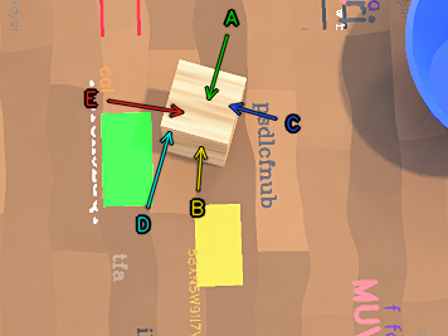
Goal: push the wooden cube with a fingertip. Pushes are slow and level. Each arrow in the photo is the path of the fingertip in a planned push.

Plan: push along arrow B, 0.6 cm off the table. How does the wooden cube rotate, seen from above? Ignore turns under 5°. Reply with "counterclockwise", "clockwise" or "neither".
neither
